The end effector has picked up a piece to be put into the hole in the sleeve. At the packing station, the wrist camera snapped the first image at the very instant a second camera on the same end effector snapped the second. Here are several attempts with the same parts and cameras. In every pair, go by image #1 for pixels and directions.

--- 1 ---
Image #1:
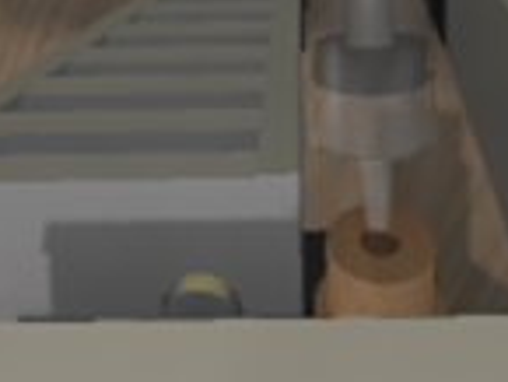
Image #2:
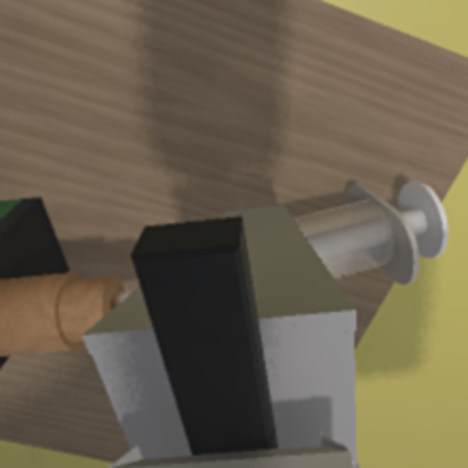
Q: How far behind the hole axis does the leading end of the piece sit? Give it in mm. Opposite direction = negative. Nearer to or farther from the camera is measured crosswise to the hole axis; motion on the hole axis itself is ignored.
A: +2.8
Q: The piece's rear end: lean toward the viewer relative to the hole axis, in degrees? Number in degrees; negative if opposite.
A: -15
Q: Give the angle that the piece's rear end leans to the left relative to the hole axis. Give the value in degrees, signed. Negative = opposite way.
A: +3
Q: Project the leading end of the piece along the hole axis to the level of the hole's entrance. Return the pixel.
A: [377, 227]

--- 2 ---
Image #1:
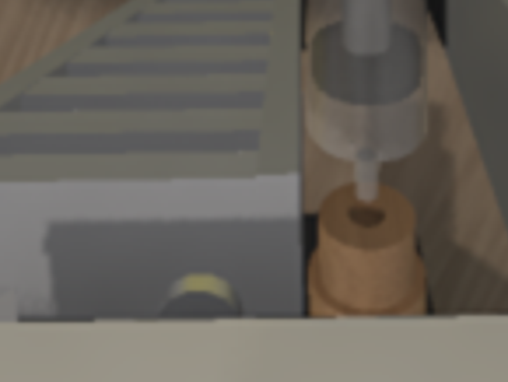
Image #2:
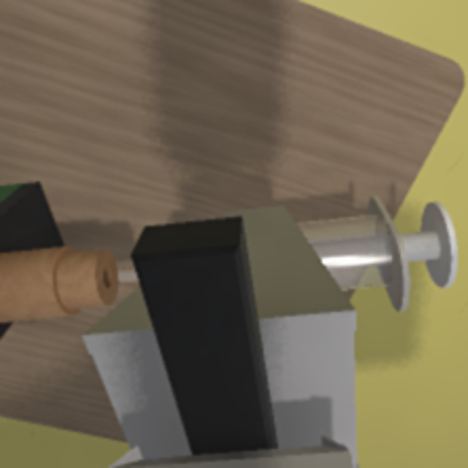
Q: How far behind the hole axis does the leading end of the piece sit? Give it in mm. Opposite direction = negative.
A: 0.0
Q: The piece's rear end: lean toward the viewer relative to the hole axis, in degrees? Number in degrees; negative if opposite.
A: 0
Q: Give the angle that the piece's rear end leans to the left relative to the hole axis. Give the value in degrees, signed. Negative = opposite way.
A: 0
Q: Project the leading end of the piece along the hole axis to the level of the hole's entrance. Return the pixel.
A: [366, 213]

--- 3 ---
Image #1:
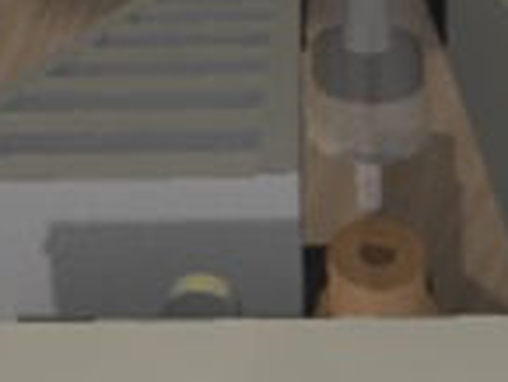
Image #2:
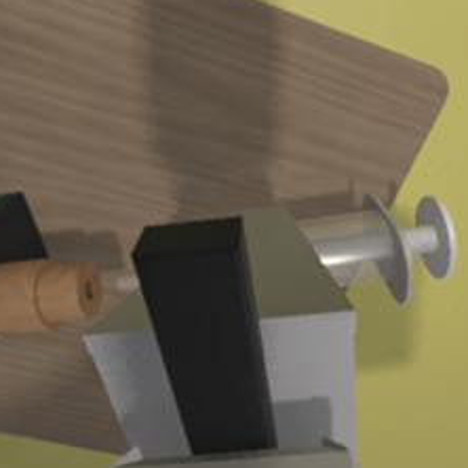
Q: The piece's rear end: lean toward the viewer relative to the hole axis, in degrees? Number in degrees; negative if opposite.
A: -3
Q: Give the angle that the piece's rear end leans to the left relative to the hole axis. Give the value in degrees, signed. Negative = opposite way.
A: 0
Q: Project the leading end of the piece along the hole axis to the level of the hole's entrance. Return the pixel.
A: [369, 251]

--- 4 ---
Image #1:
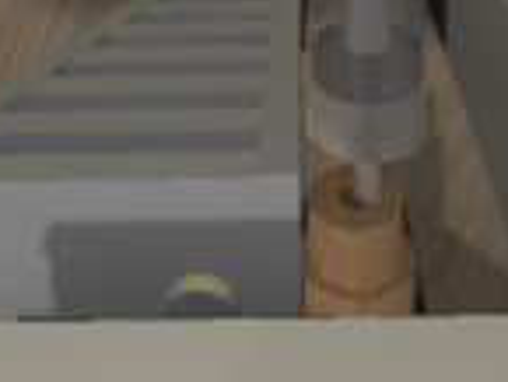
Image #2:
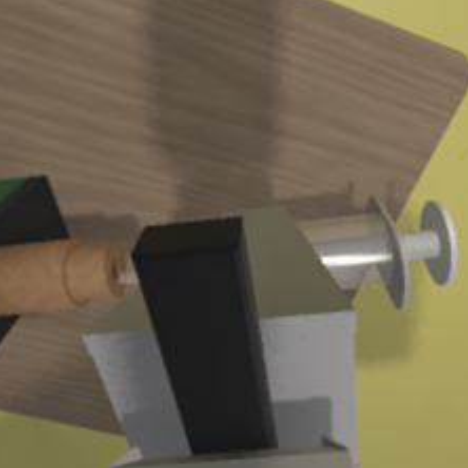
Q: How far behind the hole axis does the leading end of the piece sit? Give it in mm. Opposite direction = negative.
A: -1.3
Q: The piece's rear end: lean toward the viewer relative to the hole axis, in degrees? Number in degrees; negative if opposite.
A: -1
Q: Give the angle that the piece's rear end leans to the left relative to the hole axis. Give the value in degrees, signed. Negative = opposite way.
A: 0
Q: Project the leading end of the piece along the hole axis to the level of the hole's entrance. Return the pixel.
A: [367, 201]

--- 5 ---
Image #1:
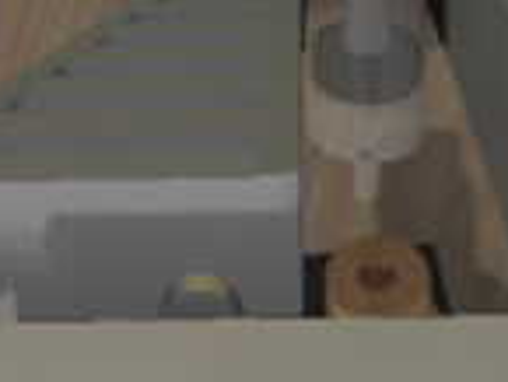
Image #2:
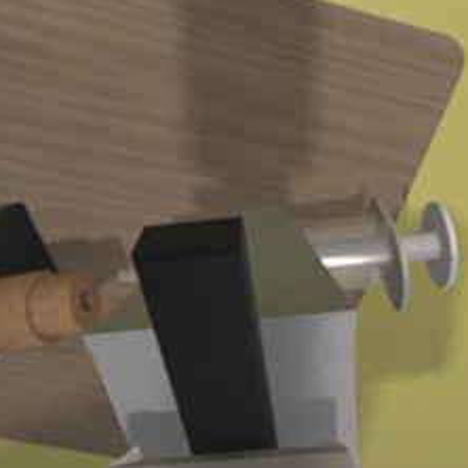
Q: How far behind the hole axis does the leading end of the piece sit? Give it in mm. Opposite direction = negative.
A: +10.2
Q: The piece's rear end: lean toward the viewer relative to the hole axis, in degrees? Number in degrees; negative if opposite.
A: -1
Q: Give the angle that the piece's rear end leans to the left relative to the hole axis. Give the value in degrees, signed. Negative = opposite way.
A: -5
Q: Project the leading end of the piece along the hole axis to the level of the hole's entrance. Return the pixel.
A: [370, 228]

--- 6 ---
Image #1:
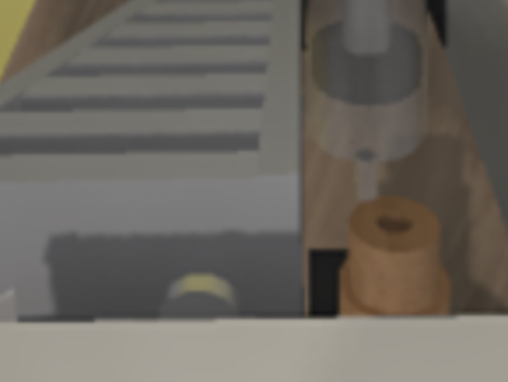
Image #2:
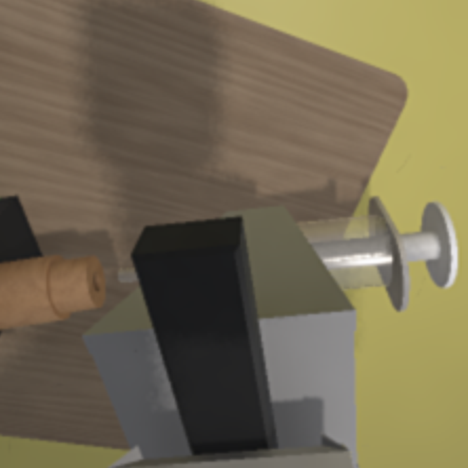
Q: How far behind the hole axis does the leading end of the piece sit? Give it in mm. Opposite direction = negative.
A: -9.0
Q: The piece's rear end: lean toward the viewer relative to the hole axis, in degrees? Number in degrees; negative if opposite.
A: +6
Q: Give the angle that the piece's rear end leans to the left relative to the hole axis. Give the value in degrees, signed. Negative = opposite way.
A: 0
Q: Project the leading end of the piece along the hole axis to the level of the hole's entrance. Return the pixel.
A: [367, 252]
